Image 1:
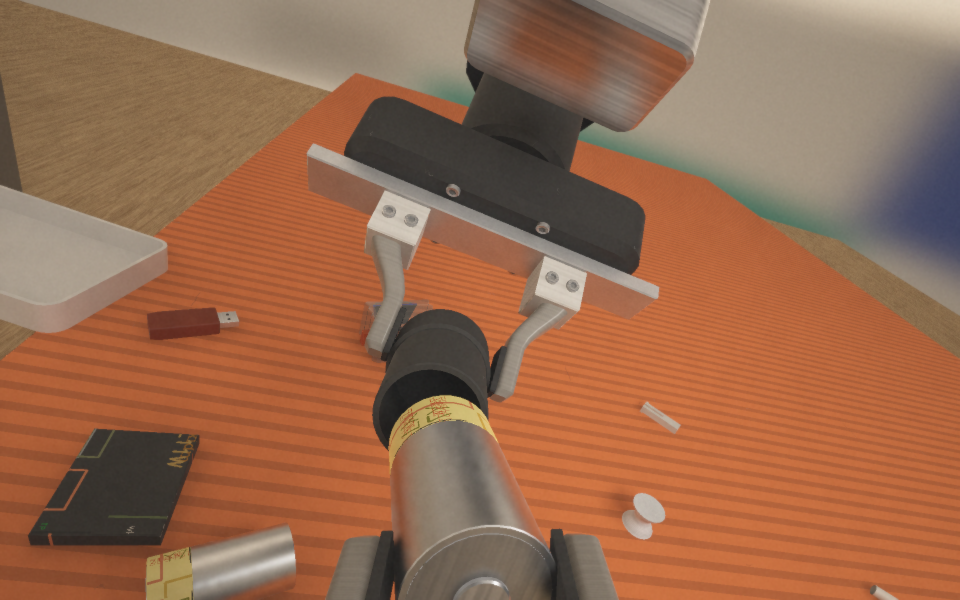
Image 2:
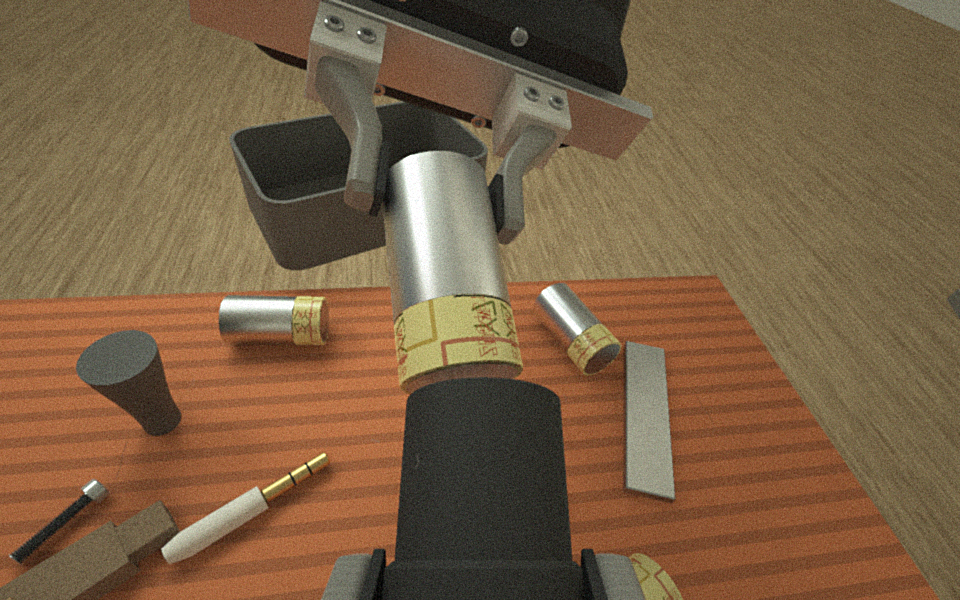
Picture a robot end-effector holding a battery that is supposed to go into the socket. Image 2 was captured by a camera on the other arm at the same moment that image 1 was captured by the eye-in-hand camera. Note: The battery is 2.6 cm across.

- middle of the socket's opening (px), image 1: (430, 417)
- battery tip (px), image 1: (441, 443)
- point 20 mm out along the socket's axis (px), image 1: (423, 460)
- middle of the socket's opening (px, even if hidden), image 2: (483, 402)
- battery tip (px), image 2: (462, 381)
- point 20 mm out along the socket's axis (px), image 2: (483, 313)
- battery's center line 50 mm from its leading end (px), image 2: (434, 185)
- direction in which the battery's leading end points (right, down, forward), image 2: [0.16, 0.91, -0.38]
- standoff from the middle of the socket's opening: 5.4 mm
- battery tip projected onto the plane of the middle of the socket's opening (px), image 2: (461, 406)
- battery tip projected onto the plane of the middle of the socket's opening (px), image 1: (442, 432)

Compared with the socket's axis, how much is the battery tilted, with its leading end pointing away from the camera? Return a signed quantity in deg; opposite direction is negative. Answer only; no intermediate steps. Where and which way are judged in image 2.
+6

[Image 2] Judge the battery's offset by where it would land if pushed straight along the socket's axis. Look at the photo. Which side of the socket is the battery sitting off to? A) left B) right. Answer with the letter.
A

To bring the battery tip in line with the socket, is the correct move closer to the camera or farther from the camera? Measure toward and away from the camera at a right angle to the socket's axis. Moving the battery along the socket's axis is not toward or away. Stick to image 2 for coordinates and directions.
closer

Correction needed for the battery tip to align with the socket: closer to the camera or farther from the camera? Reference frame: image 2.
closer

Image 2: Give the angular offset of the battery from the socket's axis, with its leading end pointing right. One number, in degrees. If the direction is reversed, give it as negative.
+9

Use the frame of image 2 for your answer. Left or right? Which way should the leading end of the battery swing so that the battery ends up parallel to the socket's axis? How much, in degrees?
left, 9°
